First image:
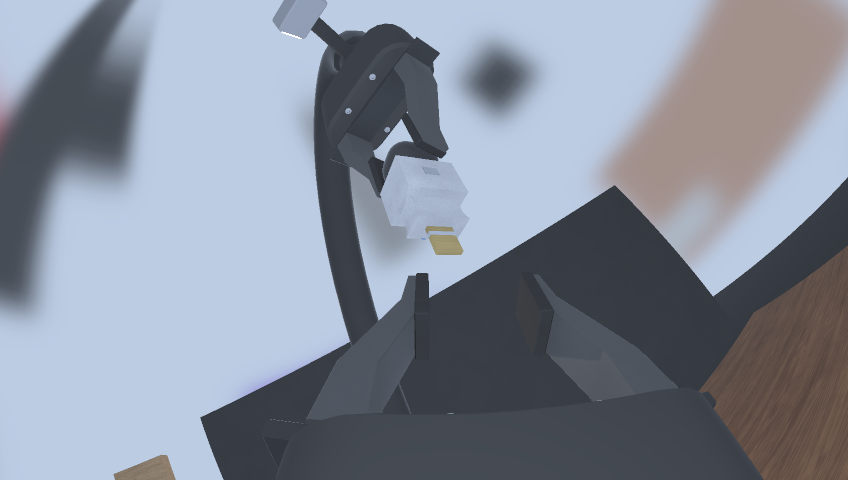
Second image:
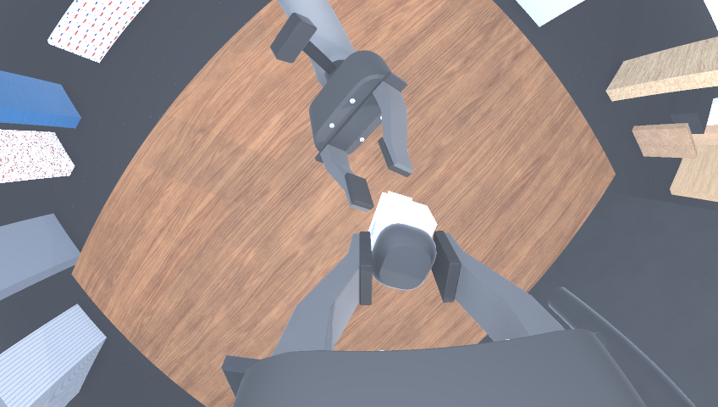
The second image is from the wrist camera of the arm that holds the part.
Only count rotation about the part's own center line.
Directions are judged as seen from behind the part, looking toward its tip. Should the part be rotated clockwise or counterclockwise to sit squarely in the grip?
counterclockwise
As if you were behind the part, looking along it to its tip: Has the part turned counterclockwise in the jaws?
no
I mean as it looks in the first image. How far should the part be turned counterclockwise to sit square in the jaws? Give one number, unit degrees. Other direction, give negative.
-17.5
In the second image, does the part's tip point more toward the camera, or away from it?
away
